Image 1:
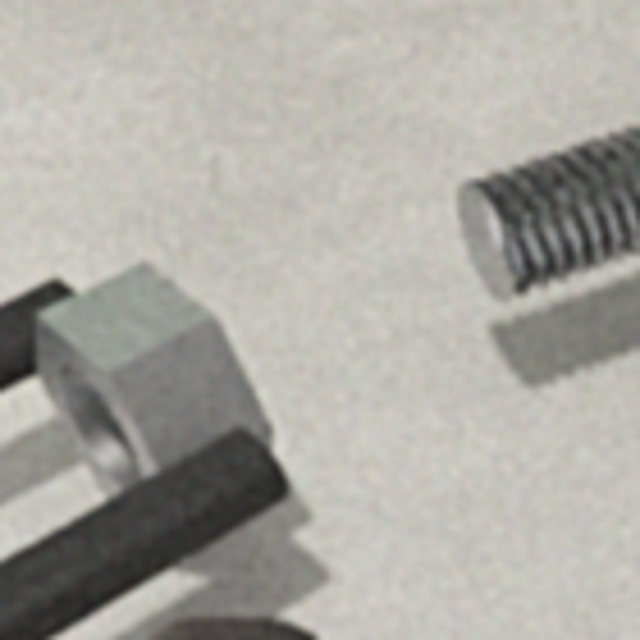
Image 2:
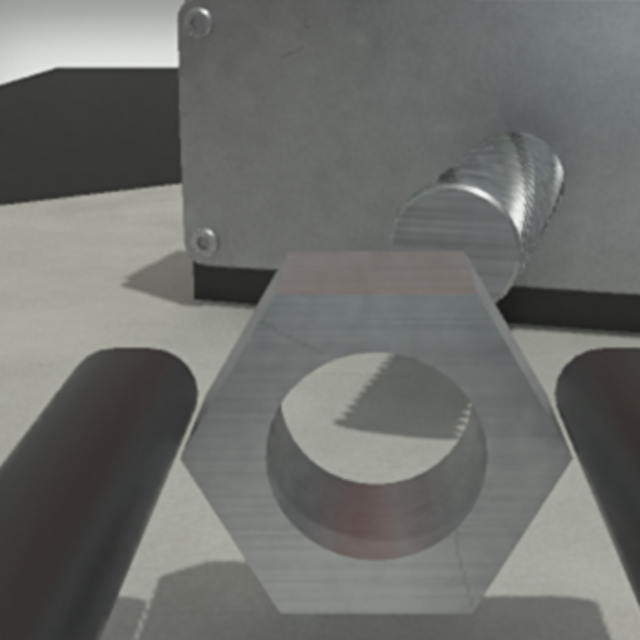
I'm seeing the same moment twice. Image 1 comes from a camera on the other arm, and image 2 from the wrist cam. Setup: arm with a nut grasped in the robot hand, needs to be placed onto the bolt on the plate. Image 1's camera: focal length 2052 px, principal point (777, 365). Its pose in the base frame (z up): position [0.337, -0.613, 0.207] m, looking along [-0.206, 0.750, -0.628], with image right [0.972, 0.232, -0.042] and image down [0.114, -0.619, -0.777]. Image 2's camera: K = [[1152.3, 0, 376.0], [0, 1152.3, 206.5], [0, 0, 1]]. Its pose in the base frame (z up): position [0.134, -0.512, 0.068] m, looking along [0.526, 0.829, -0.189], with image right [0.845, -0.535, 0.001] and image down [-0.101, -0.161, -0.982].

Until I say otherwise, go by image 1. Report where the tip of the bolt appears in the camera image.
(480, 244)
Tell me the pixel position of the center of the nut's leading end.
(206, 375)
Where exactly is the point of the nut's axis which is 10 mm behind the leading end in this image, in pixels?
(145, 408)
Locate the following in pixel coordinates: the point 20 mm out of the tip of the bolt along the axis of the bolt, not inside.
(354, 287)
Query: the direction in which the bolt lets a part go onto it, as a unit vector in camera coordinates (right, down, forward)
[0.87, -0.34, 0.36]
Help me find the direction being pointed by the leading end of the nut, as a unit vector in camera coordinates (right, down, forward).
[0.72, -0.47, 0.52]
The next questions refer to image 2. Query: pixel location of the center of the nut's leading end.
(376, 394)
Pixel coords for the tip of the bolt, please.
(453, 250)
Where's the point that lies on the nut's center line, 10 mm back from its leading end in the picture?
(376, 429)
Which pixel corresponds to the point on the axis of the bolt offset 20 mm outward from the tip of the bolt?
(423, 285)
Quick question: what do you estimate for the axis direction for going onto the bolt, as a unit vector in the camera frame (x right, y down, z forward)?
[0.25, -0.18, 0.95]
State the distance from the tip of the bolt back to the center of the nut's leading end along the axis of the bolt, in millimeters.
43.6
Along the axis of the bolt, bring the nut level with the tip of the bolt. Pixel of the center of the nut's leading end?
(453, 292)
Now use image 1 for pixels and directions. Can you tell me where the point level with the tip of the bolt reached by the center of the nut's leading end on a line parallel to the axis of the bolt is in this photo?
(486, 277)
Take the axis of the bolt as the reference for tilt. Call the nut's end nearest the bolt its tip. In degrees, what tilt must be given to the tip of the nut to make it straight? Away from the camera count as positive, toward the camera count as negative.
-12°
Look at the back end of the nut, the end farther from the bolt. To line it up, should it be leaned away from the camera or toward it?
Away
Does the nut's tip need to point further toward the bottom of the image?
Yes
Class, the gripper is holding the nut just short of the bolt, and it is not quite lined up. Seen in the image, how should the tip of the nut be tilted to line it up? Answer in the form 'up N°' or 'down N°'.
down 9°
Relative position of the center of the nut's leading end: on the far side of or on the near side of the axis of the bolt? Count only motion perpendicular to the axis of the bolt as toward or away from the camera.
Far side
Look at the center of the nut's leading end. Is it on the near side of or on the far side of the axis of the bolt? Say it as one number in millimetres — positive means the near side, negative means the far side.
-3.7
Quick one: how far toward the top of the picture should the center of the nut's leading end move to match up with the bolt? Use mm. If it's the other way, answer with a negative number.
5.0
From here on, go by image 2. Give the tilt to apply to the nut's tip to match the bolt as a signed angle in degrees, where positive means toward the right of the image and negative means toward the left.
+15°
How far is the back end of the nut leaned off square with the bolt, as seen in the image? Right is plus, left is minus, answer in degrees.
15°
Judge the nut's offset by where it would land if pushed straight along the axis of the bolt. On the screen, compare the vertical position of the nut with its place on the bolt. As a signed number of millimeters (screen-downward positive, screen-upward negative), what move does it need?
-6.2 mm
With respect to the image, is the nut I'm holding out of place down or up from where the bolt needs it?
down
